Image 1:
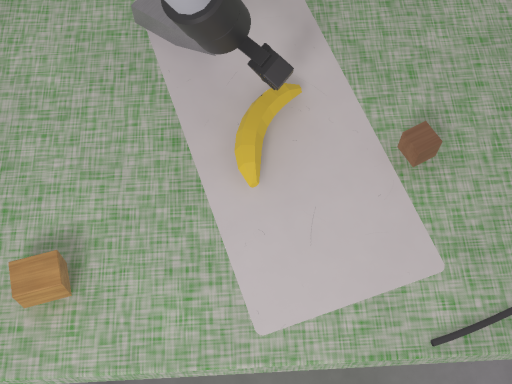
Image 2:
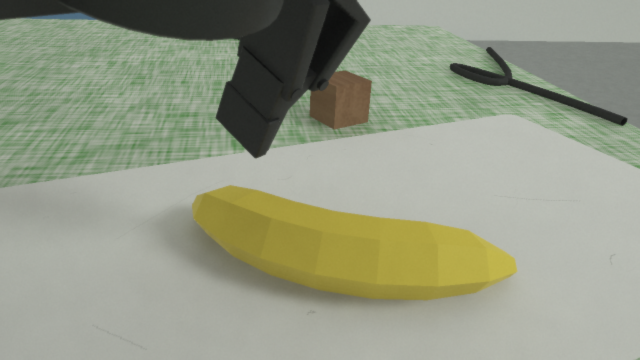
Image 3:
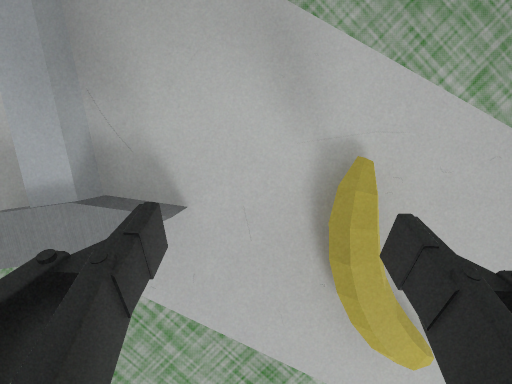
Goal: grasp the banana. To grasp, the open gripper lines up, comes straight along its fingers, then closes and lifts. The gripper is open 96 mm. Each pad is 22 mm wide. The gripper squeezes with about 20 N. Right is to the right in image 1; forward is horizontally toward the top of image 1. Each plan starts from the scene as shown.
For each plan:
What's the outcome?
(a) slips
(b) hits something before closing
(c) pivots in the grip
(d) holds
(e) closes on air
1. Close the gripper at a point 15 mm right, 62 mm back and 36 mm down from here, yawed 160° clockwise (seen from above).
d
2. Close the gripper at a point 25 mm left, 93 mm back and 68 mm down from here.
b
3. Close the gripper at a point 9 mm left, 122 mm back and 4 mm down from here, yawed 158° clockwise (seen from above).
e
